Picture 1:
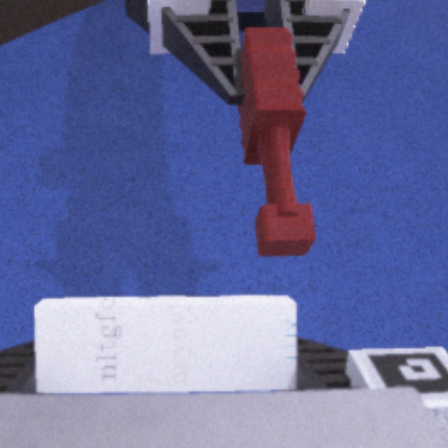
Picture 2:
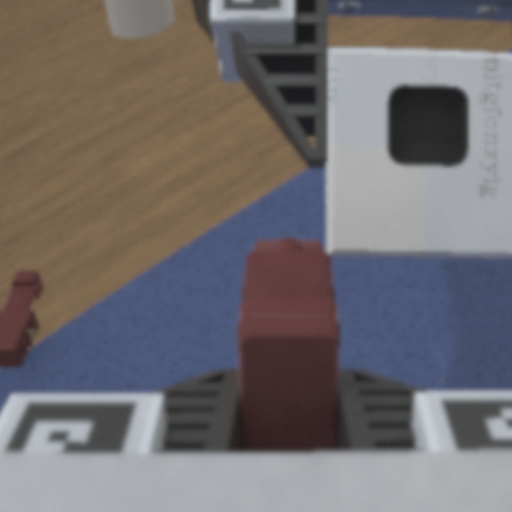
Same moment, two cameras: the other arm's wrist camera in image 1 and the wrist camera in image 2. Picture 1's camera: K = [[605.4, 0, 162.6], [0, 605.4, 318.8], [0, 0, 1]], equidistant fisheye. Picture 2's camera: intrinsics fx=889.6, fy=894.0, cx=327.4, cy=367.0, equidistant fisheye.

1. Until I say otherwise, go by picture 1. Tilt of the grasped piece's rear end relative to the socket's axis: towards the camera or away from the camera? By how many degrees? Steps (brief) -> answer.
If it were straight, the grasped piece would be seen about 94° from end-on
It's seen about 108° from end-on
Its rear end leans 108 - 94 = 14° away from the camera, so its tip points towards the camera
Answer: 14 deg away
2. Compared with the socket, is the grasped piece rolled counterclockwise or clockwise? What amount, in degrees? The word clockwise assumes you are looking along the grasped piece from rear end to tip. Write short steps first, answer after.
Across its tip, its midline runs from [261, 249] to [310, 247]
Matched to the socket, that would run from [261, 249] to [310, 247]
So it's rolled about 0°
Answer: 0 deg
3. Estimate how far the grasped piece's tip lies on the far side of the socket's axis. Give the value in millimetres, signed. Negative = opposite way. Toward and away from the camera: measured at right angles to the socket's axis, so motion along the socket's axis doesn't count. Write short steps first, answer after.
Tip at [286, 248], socket at [179, 296]
Gap along the axis ≈ 11.2 mm
Pushed straight in, it lands at [287, 295]
Its miss has a component of 0.6 px away from the camera
Scale that way ≈ 0.02 px/mm
Offset = 0.6 / 0.02 = 30.0 mm
Answer: 30.0
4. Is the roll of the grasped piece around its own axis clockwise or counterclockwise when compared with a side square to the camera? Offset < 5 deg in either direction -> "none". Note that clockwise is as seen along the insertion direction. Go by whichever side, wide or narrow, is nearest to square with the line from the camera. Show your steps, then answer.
Across its tip, its midline runs from [261, 249] to [310, 247]
Square to the camera, that would run from [261, 251] to [311, 246]
So it's rolled about 13° counterclockwise
Answer: Counterclockwise
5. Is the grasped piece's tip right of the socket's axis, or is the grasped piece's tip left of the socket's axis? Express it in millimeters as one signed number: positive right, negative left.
23.0
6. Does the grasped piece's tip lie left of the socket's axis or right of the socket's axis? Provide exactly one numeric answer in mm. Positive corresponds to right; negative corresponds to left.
23.0
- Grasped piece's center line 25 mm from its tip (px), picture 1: [275, 156]
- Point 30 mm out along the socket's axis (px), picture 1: [177, 143]
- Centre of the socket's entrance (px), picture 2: [428, 125]
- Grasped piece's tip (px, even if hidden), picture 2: [288, 271]
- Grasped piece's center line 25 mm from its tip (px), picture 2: [288, 327]
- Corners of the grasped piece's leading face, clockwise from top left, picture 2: [254, 240], [321, 239], [320, 301], [256, 301]
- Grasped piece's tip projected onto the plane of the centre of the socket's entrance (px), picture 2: [290, 265]
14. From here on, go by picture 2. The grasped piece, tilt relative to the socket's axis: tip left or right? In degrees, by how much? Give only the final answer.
2 deg left
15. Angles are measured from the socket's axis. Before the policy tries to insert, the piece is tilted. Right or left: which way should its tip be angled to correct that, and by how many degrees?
Right, 2 degrees
